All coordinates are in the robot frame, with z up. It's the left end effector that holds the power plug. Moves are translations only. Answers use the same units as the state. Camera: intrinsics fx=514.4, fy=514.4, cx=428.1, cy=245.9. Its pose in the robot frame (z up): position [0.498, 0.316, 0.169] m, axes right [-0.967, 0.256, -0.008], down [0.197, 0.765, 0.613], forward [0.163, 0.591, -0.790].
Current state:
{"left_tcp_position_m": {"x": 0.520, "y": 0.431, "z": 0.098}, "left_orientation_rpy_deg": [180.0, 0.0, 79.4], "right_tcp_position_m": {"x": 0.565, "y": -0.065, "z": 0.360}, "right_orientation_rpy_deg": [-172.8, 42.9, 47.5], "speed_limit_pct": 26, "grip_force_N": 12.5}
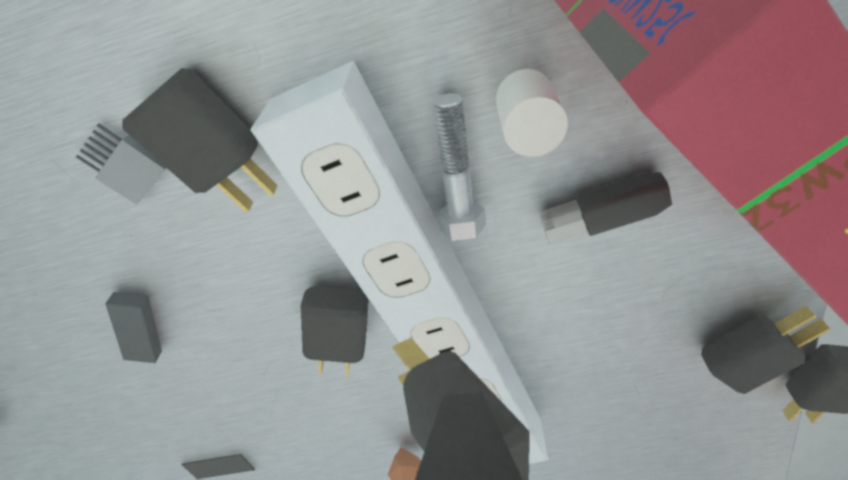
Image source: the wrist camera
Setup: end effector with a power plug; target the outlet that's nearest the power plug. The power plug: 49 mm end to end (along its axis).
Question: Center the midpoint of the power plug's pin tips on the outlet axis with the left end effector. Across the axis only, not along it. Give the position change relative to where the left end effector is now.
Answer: {"x": 0.005, "y": 0.001, "z": 0.000}
